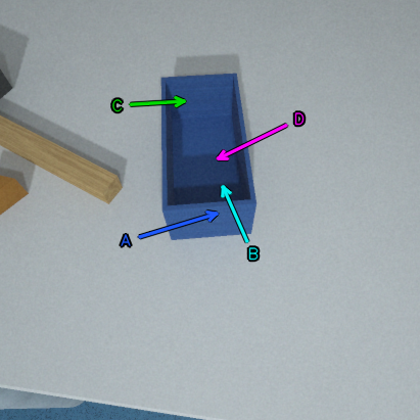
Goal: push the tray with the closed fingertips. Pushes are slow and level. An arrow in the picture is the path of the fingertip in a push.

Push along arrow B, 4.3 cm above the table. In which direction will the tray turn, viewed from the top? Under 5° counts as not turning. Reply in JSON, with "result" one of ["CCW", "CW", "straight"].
{"result": "straight"}
